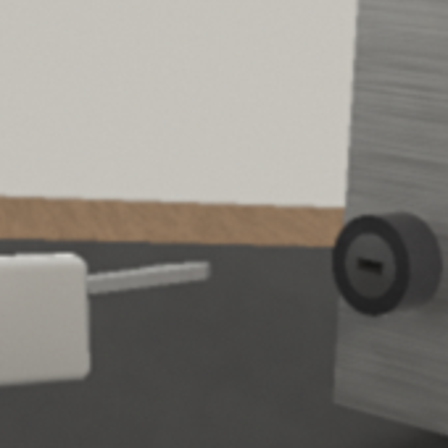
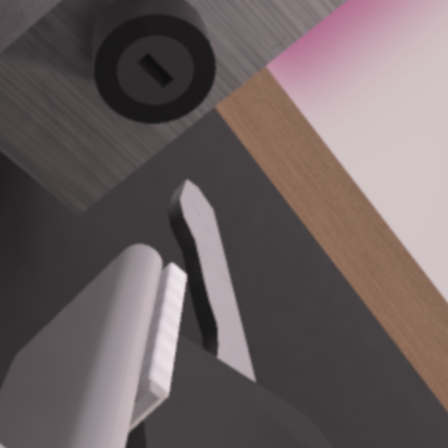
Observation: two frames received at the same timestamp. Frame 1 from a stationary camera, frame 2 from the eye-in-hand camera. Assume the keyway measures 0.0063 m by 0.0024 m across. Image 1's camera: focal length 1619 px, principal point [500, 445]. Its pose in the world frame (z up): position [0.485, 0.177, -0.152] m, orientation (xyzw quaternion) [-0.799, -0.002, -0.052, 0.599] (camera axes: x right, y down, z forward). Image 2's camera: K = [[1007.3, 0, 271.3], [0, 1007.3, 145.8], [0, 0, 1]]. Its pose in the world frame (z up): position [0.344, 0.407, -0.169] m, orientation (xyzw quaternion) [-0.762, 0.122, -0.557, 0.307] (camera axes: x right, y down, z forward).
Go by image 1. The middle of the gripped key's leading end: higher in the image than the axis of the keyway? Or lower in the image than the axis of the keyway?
Higher
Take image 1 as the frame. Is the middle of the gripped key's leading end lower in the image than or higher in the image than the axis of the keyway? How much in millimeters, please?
3 mm higher
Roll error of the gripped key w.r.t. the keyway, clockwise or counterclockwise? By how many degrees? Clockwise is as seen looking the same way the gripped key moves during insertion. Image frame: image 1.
6° counterclockwise
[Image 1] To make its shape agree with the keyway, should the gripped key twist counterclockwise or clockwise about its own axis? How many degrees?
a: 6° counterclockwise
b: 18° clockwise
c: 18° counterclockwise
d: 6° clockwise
d
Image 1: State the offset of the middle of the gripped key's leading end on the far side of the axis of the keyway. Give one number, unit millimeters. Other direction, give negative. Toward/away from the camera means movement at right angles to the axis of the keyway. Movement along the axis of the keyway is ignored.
+2
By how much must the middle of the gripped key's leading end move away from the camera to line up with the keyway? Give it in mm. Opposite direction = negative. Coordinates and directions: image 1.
-2
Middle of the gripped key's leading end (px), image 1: [205, 269]
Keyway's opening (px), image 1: [370, 265]
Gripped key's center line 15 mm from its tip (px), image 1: [137, 277]
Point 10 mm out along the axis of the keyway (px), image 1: [334, 270]
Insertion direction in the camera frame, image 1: [0.58, -0.18, 0.79]
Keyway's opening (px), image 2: [155, 70]
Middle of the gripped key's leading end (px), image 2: [186, 188]
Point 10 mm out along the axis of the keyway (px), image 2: [161, 100]
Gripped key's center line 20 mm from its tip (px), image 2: [208, 291]
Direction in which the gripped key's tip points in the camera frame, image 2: [-0.19, -0.51, 0.84]
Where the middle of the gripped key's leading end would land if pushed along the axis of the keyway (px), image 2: [156, 49]
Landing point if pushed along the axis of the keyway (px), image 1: [360, 250]
